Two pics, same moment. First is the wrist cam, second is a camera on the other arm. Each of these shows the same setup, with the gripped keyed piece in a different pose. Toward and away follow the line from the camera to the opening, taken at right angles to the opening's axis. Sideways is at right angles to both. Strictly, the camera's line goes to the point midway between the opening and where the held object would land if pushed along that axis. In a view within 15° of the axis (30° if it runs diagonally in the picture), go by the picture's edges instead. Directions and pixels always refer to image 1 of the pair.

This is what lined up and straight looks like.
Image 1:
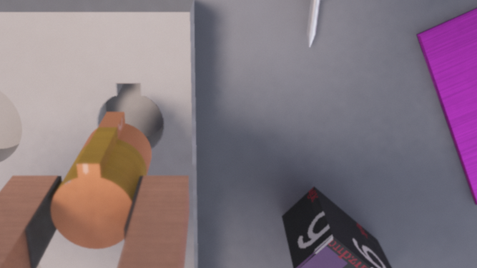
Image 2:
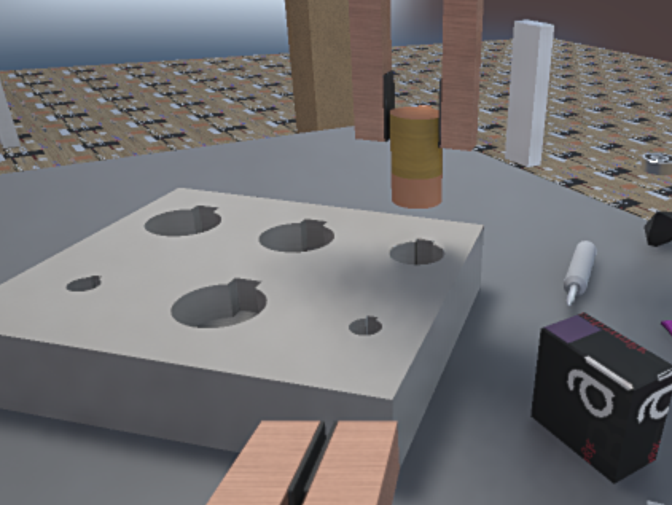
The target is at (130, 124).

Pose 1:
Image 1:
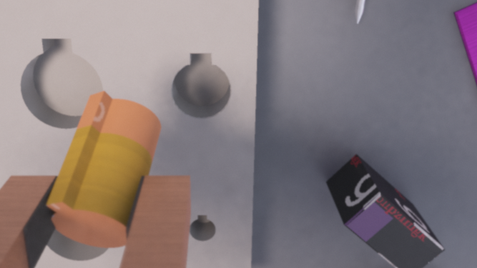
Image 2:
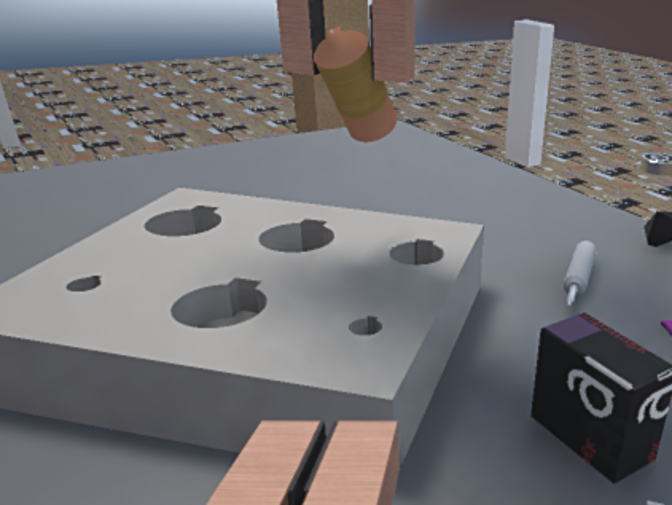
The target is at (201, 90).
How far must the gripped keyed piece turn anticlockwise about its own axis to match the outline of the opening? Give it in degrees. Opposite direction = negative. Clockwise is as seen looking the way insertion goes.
-28
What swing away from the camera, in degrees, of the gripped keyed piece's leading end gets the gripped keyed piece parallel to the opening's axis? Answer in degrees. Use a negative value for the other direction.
31
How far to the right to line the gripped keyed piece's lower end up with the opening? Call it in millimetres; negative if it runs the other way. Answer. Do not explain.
17.7
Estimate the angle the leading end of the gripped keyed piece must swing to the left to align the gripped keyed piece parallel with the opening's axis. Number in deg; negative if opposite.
0
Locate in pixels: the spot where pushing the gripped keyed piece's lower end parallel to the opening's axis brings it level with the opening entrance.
(148, 73)

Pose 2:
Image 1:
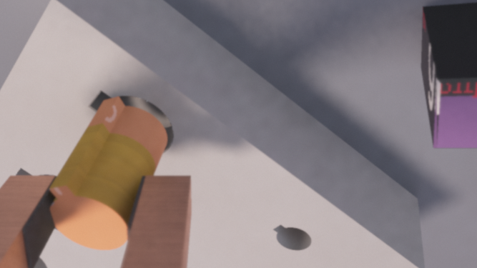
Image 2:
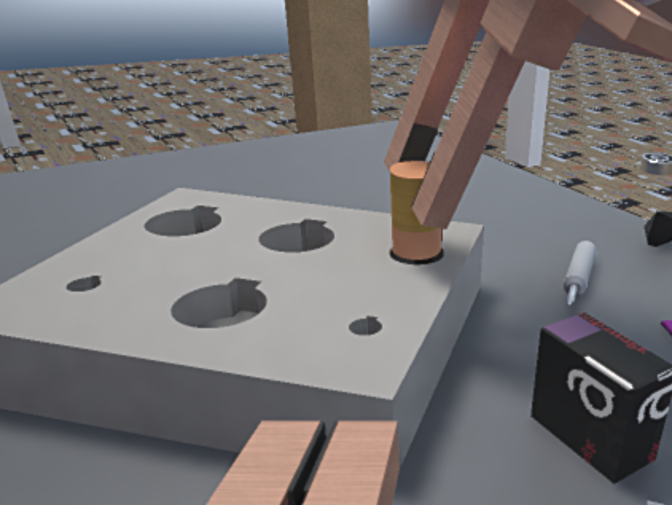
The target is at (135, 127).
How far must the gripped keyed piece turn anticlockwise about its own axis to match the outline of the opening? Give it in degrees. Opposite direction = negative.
29
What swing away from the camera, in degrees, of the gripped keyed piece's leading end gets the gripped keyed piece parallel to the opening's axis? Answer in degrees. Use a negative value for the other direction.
0
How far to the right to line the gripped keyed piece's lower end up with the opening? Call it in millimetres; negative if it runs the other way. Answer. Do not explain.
-0.3
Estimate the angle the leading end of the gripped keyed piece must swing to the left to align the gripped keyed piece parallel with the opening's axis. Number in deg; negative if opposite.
-2
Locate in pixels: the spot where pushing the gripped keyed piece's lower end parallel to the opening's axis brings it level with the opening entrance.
(136, 128)
